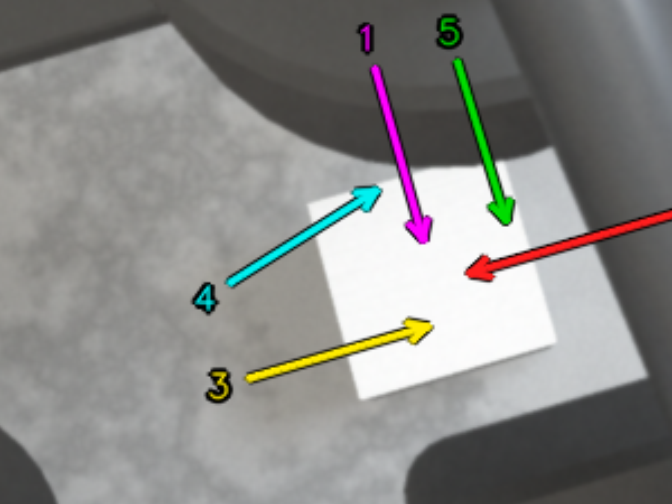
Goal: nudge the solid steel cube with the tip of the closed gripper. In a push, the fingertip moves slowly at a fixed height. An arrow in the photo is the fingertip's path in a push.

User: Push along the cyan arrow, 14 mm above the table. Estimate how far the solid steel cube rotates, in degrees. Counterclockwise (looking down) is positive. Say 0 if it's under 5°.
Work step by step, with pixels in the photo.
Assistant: The push goes from [230, 282] to [376, 190].
In the photo, it goes mostly right.
The center of mass is at [434, 280].
The push's line passes above the center of mass.
Pushing right, above the center of mass, turns it clockwise.
Answer: -41
